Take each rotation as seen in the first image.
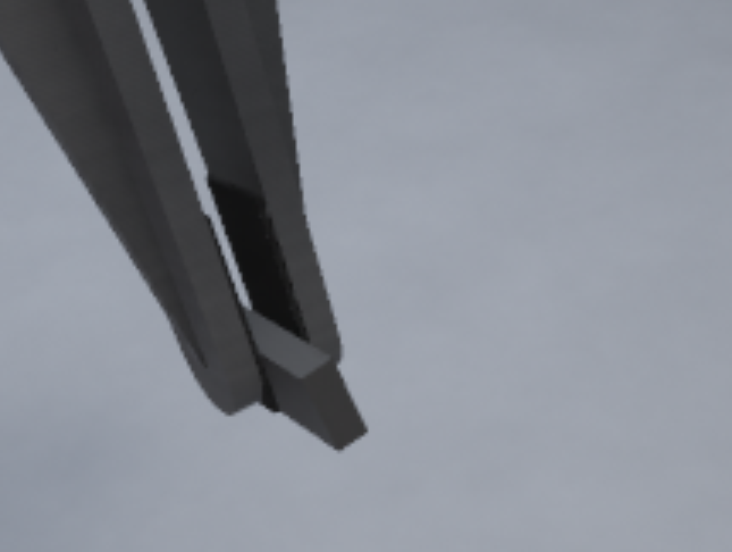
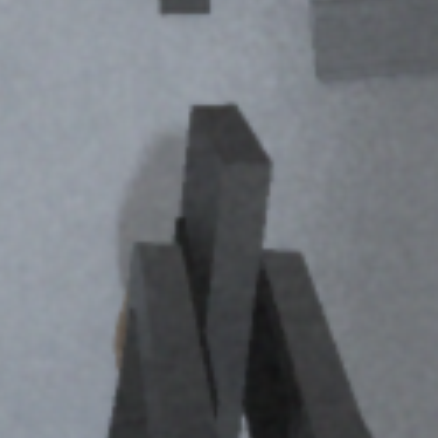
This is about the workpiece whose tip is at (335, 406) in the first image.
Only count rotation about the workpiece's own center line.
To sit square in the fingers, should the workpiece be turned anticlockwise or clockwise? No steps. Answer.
clockwise
